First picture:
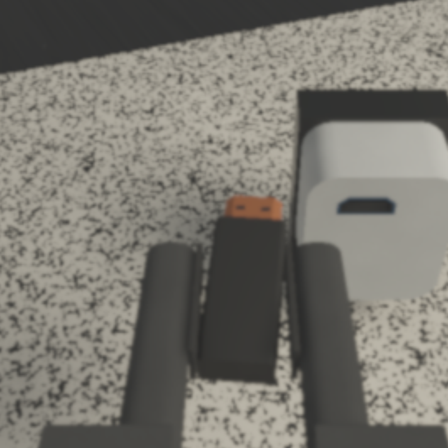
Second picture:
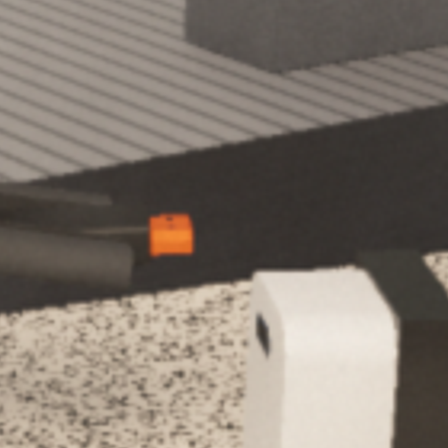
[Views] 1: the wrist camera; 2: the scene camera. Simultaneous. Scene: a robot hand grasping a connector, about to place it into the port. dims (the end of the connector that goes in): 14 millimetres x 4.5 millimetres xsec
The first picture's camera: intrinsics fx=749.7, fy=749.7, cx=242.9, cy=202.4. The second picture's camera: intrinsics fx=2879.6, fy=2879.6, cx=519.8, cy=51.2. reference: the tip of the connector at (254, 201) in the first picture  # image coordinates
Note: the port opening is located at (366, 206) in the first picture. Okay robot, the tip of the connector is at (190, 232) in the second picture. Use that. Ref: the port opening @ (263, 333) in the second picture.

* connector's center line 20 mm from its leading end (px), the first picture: (247, 264)
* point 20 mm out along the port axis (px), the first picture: (376, 261)
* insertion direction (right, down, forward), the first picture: [0.00, -0.70, 0.72]
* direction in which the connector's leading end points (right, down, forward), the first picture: [0.09, -0.73, 0.67]
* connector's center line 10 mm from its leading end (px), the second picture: (144, 234)
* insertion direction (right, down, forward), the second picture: [0.96, 0.00, 0.27]
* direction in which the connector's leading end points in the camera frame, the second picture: [0.98, -0.03, 0.17]
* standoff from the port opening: 11 mm
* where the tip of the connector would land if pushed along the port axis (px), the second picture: (241, 231)
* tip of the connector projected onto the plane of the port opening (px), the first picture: (253, 171)
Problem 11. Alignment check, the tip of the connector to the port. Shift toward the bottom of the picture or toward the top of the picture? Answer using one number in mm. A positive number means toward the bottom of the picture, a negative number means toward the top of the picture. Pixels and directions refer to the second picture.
22
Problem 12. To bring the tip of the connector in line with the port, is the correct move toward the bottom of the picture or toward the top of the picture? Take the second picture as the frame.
down
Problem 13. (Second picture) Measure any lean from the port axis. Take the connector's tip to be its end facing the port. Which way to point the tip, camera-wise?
Away from the camera.
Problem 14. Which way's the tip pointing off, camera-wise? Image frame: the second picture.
Toward the camera.
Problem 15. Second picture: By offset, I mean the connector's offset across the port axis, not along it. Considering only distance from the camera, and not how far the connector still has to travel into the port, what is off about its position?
It is too far from the camera
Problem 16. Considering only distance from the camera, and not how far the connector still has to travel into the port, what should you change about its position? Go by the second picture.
Move it closer to the camera
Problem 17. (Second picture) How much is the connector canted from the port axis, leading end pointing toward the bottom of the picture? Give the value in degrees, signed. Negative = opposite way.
-1
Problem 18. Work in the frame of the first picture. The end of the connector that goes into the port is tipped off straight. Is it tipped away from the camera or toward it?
toward
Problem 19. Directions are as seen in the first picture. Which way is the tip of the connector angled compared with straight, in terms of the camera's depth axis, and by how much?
Toward the camera, 3°
